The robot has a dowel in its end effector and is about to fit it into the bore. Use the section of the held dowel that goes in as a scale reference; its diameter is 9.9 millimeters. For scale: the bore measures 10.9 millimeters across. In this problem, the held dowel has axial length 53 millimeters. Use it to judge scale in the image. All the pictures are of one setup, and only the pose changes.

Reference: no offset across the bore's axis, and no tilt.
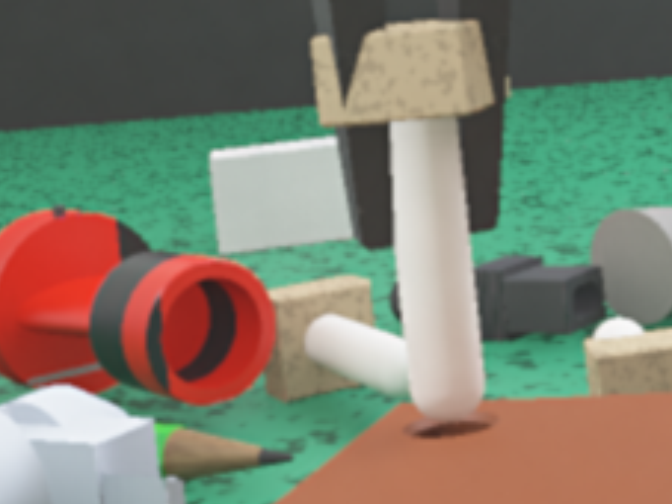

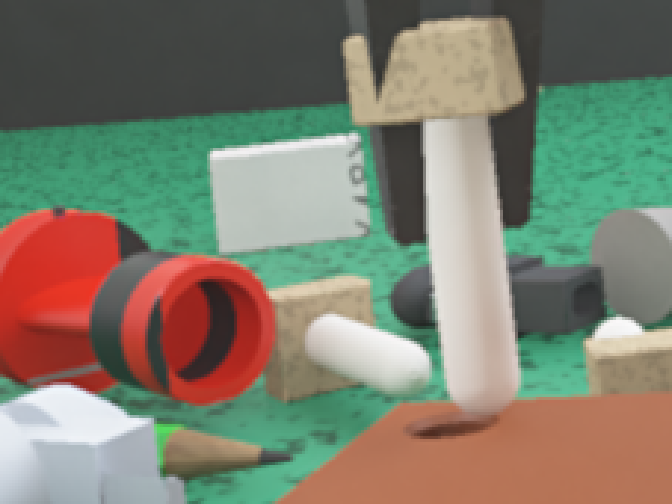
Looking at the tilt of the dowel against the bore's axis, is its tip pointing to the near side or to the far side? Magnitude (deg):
0°

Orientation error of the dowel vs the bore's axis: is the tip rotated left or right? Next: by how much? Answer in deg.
right, 1°

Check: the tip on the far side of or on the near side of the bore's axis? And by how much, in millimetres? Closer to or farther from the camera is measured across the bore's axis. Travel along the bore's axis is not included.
far side, 2 mm
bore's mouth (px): (451, 424)
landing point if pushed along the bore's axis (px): (487, 415)

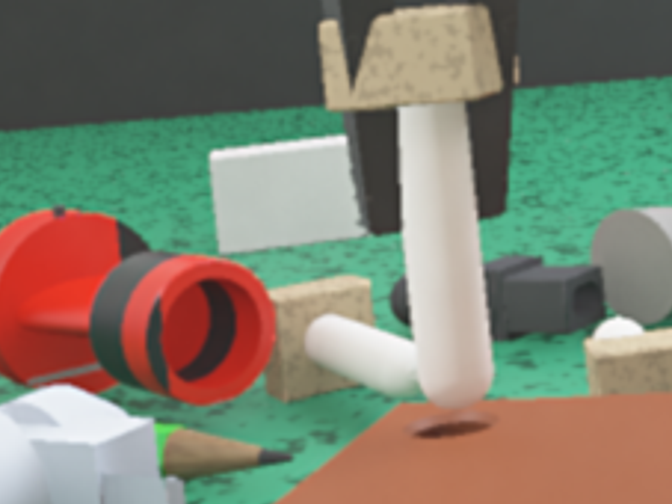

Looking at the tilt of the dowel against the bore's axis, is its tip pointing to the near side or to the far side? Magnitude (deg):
0°

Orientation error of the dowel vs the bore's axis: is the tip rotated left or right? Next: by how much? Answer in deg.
0°

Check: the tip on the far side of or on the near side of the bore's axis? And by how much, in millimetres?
near side, 2 mm
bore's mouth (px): (451, 424)
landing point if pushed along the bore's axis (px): (461, 426)

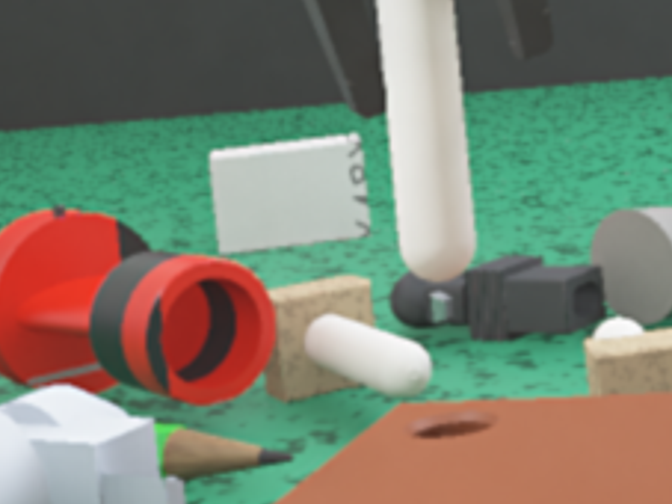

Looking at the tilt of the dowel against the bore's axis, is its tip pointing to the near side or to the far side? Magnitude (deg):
near side, 6°

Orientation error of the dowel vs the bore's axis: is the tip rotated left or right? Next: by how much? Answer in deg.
left, 1°

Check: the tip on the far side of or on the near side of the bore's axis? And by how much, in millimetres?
near side, 3 mm
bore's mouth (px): (451, 424)
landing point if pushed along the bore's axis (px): (457, 429)

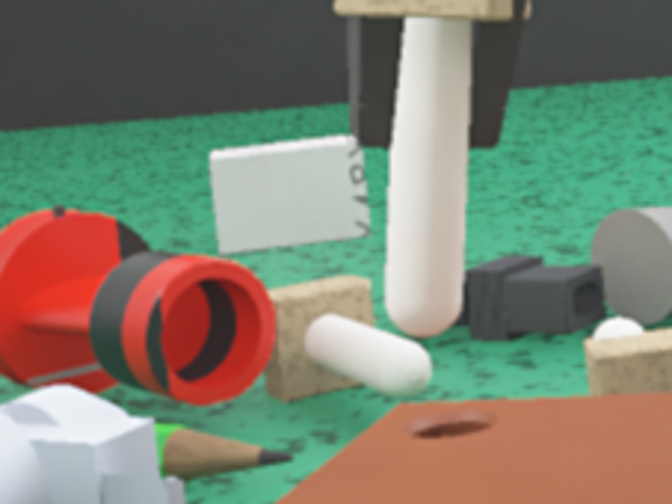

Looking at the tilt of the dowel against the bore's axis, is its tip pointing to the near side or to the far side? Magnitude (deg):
near side, 1°

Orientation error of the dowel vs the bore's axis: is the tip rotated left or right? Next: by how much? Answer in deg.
left, 8°

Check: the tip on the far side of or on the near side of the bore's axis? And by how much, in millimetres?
near side, 6 mm
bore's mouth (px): (451, 424)
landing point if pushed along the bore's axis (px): (433, 438)

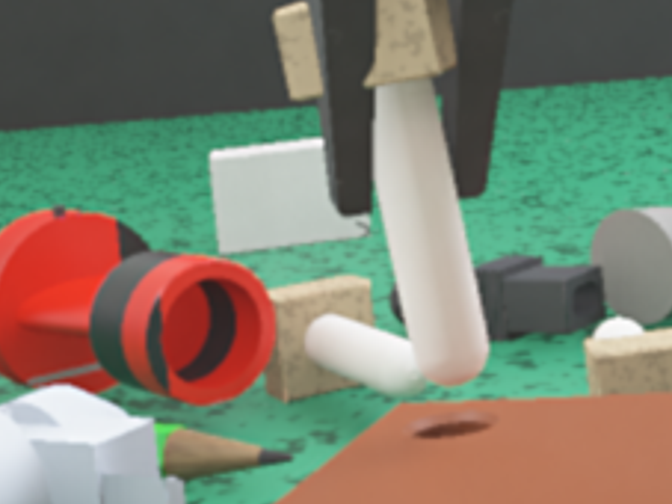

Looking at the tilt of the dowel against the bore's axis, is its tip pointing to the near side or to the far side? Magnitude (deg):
far side, 2°

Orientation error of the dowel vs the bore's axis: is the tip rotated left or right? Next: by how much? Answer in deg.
right, 6°

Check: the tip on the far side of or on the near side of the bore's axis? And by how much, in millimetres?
near side, 4 mm
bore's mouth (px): (451, 424)
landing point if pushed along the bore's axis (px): (463, 431)
